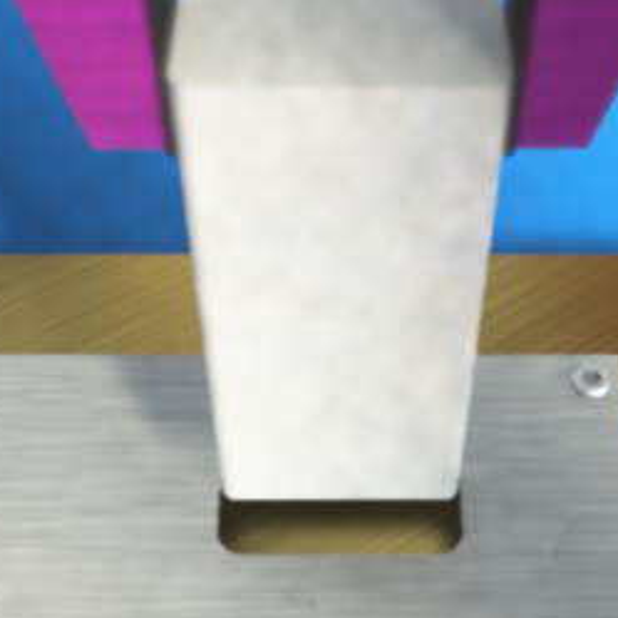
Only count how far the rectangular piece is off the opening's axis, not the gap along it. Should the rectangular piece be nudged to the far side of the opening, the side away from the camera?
Yes
